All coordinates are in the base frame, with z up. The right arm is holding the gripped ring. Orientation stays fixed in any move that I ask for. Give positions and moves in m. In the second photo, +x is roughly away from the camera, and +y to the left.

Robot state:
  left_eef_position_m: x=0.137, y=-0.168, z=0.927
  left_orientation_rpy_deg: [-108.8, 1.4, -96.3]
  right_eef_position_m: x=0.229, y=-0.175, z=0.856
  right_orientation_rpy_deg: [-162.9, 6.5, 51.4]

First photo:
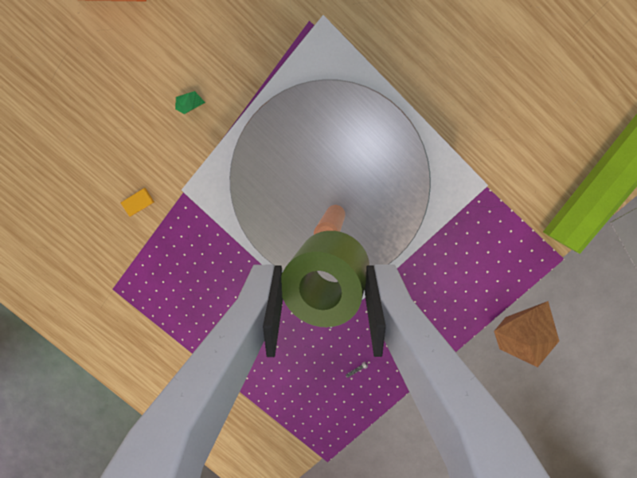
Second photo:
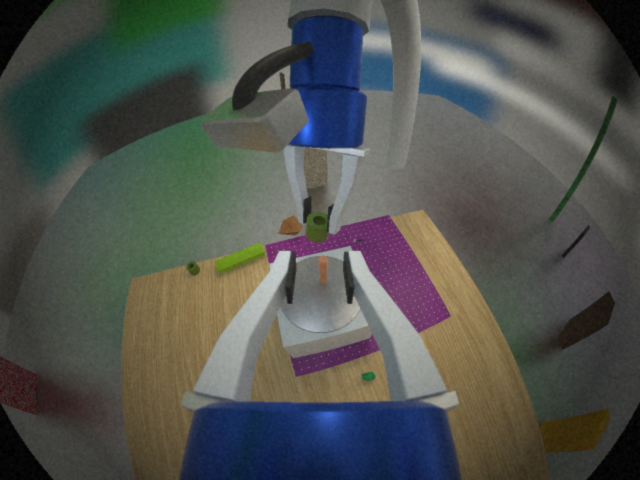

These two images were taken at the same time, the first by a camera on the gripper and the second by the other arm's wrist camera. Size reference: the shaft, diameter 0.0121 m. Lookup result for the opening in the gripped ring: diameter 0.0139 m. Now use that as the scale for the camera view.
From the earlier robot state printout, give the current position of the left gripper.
x=0.137, y=-0.168, z=0.927
